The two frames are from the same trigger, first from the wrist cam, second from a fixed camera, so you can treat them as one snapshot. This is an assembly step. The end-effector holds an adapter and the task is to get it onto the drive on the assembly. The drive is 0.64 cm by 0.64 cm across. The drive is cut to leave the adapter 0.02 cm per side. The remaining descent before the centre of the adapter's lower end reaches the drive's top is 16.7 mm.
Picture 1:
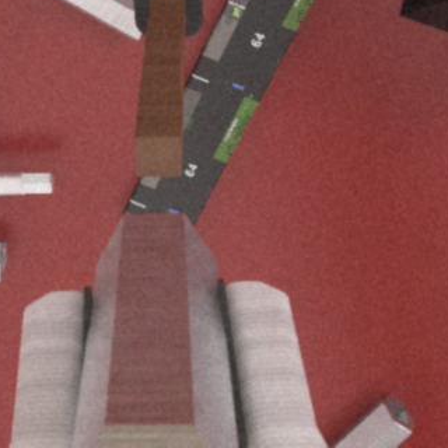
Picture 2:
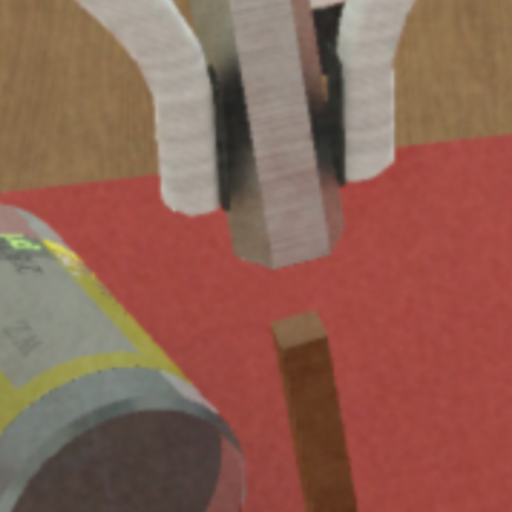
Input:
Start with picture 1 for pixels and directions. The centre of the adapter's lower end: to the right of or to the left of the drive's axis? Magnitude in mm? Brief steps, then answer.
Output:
Leading end at [156, 260], drive at [158, 157]
Gap along the axis ≈ 16.7 mm
Pushed straight on, it lands at [161, 183]
Its miss has a component of 4.7 px right
Scale that way ≈ 7.18 px/mm
Offset = 4.7 / 7.18 = 0.7 mm
Answer: Right, 0.7 mm
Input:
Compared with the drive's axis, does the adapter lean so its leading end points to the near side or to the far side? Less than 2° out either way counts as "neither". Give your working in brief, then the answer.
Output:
If it were straight, the adapter would be seen about 38° from end-on
It's seen about 28° from end-on
Its rear end leans 38 - 28 = 10° to the near side, so its leading end points to the far side
Answer: Far side
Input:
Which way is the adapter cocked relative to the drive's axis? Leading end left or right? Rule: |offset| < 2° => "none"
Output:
none
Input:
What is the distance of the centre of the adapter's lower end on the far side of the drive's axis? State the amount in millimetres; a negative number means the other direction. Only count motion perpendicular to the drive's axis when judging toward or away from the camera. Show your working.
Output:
Picture 1: leading end at [156, 260], drive at [158, 157]
Picture 2: leading end at [290, 244], drive at [298, 329]
Let g be the gap along the axis, d the offset away from picture 1's camera, and s the offset to the right in picture 1
s ≈ 0.7 mm
In picture 1 it looks 12.5 mm out along the axis: 0.54 g + 0.84 d = 12.5
In picture 2 it looks 10.9 mm out along the axis: 0.8 g - 0.6 d + 0.03 s = 10.9
Solving: g = 16.7 mm, d = 4.1 mm
Answer: 4.1
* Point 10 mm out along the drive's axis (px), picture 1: [155, 199]
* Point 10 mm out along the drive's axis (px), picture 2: [287, 268]
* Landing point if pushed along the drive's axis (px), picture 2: [308, 346]
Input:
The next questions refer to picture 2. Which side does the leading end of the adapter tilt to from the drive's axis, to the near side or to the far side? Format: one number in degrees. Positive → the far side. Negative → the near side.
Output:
-10
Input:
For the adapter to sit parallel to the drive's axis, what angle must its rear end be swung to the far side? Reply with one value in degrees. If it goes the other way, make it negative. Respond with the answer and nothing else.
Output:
-10
